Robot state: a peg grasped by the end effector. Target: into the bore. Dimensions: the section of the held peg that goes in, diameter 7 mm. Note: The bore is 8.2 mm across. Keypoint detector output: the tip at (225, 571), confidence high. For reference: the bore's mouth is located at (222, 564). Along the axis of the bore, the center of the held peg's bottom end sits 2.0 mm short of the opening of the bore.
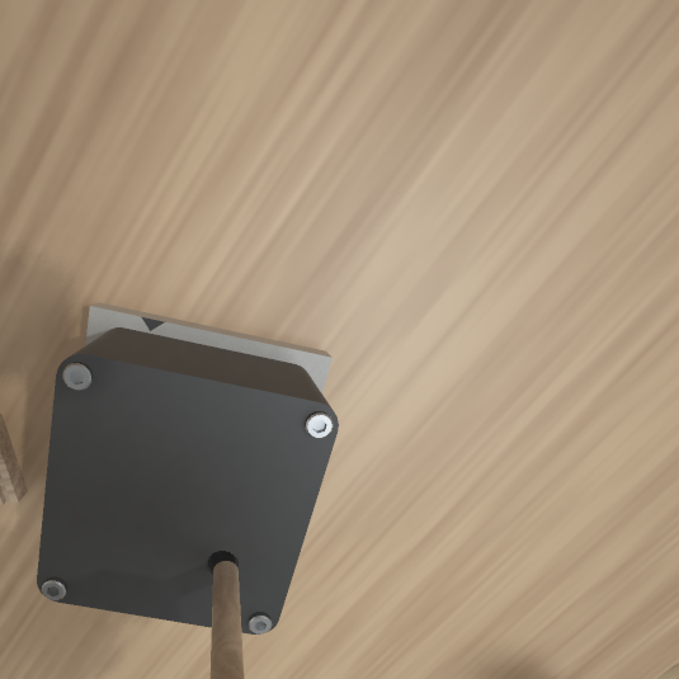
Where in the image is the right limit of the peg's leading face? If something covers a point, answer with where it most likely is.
(238, 571)

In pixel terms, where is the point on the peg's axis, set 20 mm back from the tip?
(226, 623)

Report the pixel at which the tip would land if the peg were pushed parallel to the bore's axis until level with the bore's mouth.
(225, 567)

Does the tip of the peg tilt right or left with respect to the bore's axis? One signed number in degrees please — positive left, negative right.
0.5

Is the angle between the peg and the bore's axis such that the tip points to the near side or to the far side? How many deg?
2.7° to the far side

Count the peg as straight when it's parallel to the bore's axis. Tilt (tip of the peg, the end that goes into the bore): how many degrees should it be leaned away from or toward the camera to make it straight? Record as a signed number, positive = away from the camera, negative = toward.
-2.7°

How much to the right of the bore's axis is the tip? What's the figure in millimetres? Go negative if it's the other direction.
1.0

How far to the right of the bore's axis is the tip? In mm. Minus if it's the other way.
1.0

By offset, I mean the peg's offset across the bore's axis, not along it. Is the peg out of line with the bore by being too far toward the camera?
No

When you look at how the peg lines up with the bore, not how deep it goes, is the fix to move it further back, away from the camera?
No
